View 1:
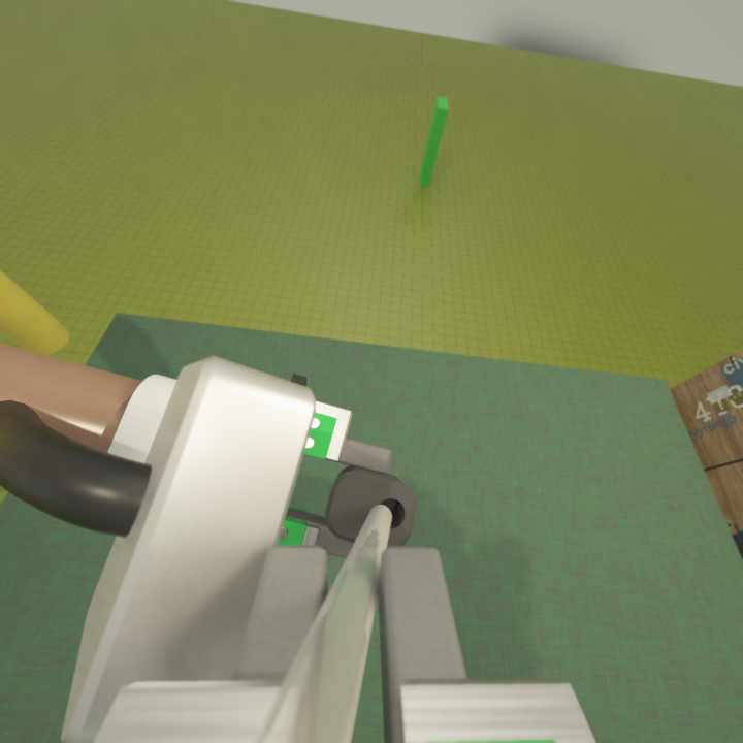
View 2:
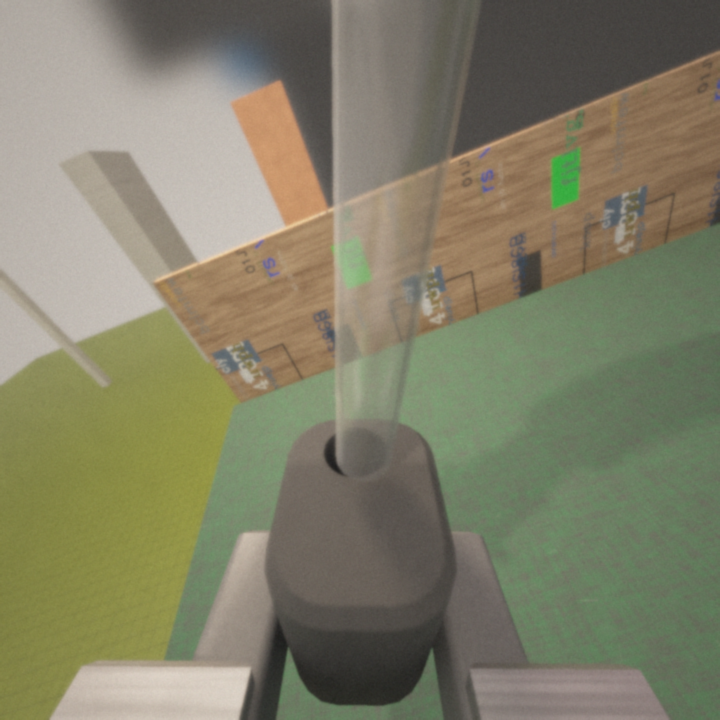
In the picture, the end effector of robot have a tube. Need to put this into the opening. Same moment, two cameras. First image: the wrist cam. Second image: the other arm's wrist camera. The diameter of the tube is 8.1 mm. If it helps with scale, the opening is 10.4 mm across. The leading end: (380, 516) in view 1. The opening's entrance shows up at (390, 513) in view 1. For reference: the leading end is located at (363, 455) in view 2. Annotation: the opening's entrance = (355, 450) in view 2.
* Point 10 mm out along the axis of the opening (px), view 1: (393, 519)
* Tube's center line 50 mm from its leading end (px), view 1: (362, 569)
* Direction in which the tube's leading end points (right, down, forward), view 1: [0.10, 0.20, 0.98]
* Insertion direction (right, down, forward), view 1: [-0.04, 0.21, 0.98]
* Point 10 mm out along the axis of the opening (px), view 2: (354, 404)
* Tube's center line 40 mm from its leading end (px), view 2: (393, 133)
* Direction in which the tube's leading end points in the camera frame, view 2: [-0.04, 0.75, 0.66]
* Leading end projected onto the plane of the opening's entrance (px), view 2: (363, 470)
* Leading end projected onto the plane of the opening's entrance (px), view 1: (379, 514)
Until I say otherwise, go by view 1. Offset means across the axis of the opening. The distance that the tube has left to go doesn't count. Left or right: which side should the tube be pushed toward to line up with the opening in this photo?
right
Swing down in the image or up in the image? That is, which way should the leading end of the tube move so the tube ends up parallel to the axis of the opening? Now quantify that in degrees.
Down, 0.4 degrees
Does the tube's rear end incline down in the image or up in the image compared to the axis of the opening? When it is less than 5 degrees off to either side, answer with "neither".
neither
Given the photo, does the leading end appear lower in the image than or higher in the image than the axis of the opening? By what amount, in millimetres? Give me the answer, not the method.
Lower, 0.4 mm
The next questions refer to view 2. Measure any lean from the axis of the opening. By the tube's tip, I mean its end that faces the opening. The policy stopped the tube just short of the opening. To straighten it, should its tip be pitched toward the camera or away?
Its tip should be pitched toward the camera.
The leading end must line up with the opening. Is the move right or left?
Left
